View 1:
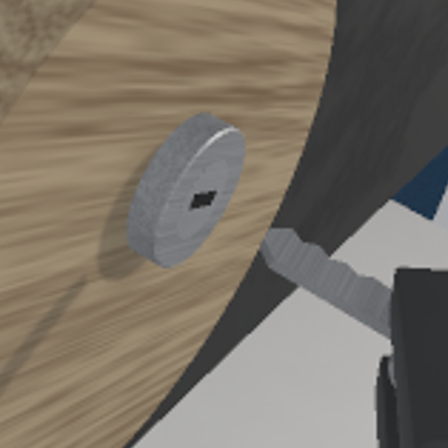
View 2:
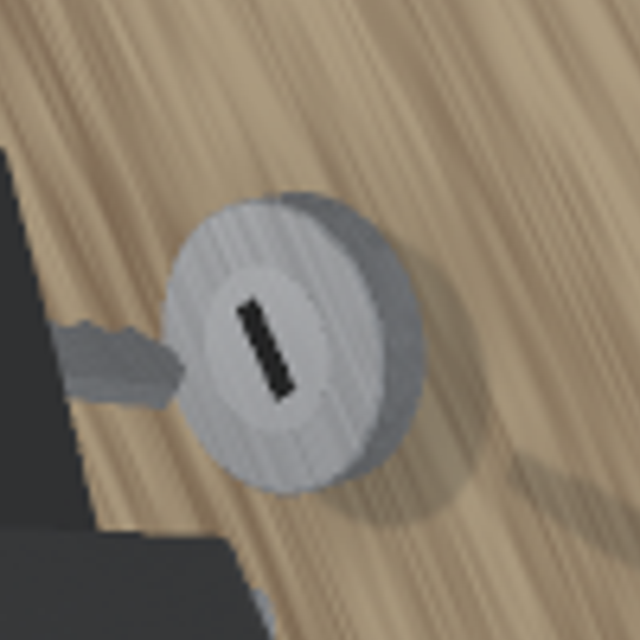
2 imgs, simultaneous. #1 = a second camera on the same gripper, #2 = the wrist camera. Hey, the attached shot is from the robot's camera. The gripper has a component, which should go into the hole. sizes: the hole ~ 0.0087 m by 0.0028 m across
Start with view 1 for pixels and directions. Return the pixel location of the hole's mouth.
(202, 199)

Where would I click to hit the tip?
(264, 237)

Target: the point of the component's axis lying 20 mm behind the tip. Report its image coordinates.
(374, 303)

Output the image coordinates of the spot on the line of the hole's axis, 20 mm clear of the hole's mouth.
(310, 259)

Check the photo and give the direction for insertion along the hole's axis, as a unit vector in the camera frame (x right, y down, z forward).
[-0.86, -0.49, 0.17]

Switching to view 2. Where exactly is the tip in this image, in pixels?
(172, 369)

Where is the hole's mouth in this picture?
(266, 349)

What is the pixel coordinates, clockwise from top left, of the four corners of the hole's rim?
(235, 309), (256, 295), (297, 390), (275, 402)

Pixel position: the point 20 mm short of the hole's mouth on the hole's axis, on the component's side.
(96, 391)

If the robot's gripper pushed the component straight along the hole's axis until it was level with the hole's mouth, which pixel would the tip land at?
(270, 344)

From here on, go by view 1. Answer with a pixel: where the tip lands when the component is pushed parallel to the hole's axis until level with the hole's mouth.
(201, 203)

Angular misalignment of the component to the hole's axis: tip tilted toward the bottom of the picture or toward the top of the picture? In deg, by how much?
Up, 1.7°

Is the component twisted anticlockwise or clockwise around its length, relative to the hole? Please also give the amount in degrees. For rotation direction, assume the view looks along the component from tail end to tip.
Anticlockwise, 27.1°

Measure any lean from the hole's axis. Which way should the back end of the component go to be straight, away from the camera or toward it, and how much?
Toward the camera, 14.5 degrees.

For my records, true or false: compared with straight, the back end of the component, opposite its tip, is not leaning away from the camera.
False

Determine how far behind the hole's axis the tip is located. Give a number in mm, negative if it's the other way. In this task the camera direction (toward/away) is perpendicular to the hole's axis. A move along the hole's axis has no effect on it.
0.3
